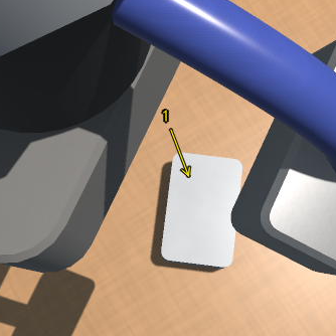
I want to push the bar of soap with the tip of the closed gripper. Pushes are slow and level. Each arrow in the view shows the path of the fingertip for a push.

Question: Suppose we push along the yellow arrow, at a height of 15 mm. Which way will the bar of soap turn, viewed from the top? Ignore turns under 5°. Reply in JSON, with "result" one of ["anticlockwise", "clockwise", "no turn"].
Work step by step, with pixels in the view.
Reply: The push goes from (170, 129) to (188, 175).
In the view, it goes mostly down.
The center of mass is at (201, 211).
The push's line passes through the center of mass.
Pushing down, through the center of mass, slides it with almost no turn.
Answer: {"result": "no turn"}
